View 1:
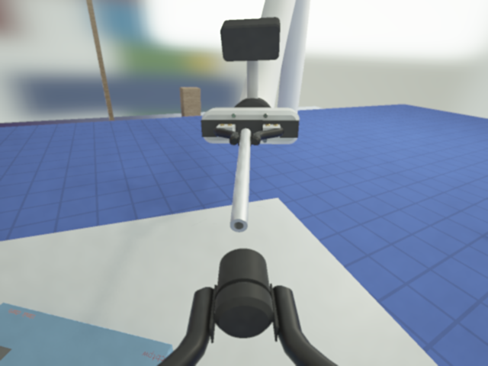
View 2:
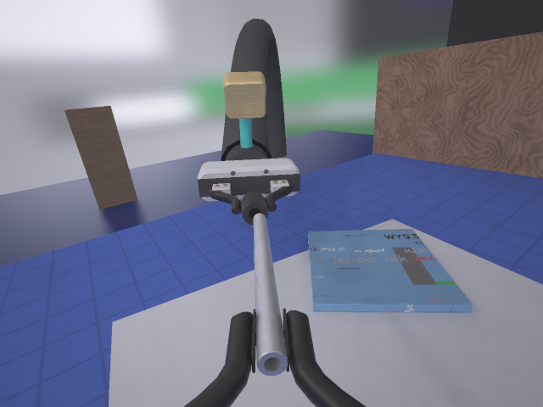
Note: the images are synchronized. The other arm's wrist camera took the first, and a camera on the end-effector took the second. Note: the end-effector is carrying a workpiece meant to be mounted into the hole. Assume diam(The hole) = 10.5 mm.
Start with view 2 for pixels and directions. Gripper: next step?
Swing the workpiece's back end 2.0° to the right and 7.8° further from the camera, pivoting on its leading end. Shift the workpiece 2.5 mm to the left and 5.9 mm further from the camera. Then push it straight in.
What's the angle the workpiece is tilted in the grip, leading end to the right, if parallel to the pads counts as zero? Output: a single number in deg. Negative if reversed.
-2.9
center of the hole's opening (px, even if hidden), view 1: (243, 266)
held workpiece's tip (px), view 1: (238, 225)
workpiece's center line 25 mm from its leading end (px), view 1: (240, 196)
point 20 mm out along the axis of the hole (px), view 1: (242, 237)
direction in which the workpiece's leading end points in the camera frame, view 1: [-0.03, 0.54, -0.84]
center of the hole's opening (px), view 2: (255, 214)
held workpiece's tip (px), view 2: (259, 219)
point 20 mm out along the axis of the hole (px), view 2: (257, 226)
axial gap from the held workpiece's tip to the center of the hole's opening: 21.2 mm
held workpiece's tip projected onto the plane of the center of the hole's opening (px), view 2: (257, 207)
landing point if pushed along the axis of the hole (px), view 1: (238, 255)
